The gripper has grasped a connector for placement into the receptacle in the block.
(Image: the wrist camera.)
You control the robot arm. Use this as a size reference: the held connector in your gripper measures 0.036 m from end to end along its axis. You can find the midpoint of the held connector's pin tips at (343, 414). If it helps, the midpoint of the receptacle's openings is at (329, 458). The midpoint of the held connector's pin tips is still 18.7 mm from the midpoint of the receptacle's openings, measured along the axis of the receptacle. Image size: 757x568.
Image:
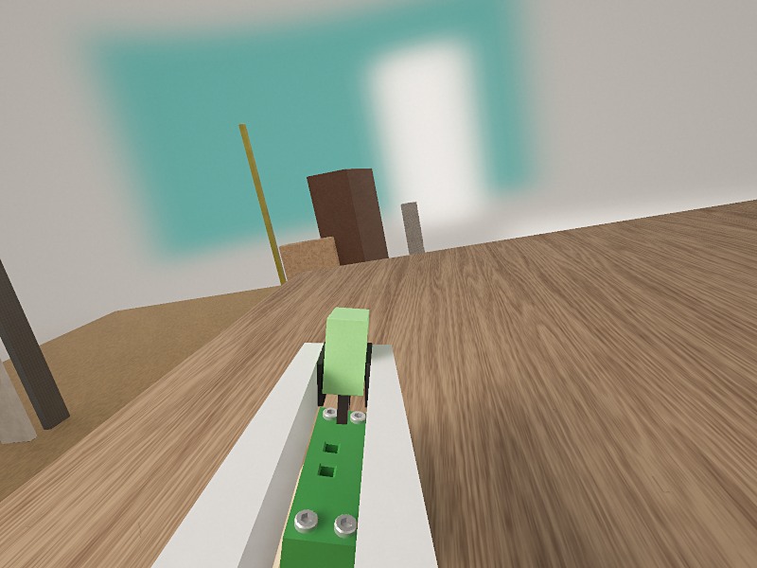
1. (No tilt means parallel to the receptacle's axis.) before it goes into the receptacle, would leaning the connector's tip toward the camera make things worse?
yes

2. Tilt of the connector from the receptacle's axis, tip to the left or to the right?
right

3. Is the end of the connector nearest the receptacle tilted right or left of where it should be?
right

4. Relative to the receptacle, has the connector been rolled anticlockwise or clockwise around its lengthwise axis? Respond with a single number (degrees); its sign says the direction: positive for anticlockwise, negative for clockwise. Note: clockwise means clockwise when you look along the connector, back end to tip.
0.0

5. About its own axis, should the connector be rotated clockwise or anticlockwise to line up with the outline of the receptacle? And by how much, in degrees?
0.0°

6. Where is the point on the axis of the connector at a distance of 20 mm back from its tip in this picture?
(347, 358)

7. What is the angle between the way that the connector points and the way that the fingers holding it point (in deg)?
101.1

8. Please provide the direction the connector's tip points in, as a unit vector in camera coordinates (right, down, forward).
[-0.07, 0.99, 0.07]

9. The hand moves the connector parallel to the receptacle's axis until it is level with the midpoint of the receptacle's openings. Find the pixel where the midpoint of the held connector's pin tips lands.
(337, 459)
